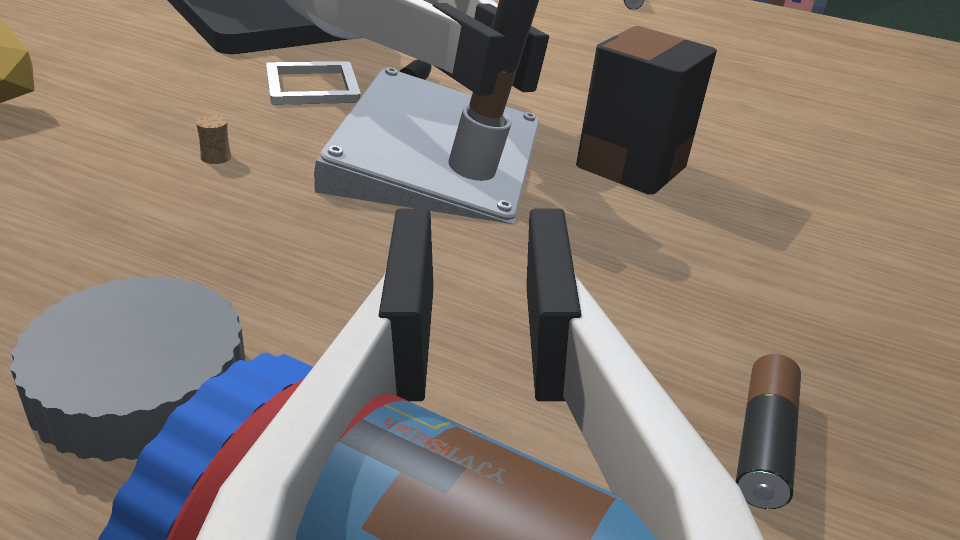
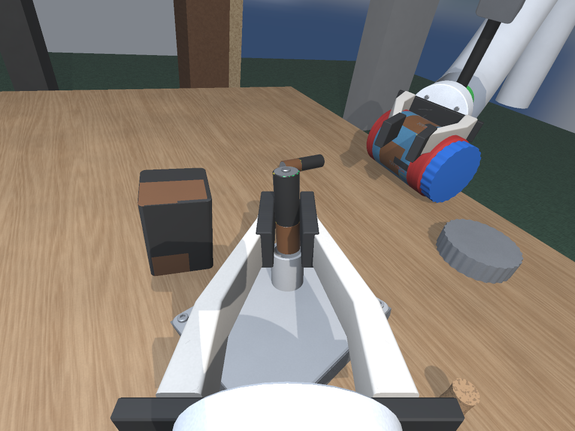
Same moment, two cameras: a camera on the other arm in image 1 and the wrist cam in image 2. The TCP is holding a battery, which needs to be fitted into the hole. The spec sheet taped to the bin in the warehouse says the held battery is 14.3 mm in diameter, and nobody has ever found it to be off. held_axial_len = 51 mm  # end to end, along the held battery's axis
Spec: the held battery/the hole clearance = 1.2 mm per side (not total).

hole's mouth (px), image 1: x=487, y=115
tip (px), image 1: x=485, y=110
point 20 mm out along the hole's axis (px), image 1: x=501, y=70
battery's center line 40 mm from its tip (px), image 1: x=514, y=14
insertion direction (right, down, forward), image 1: [-0.26, 0.77, 0.58]
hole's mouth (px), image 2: x=287, y=249
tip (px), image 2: x=288, y=247
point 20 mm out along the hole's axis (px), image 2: x=287, y=221
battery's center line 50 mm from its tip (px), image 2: x=286, y=170
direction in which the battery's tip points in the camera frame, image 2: [0.03, 0.86, 0.51]
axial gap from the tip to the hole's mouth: 1.9 mm
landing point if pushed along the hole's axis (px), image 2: x=288, y=250
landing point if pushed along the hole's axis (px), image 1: x=484, y=114
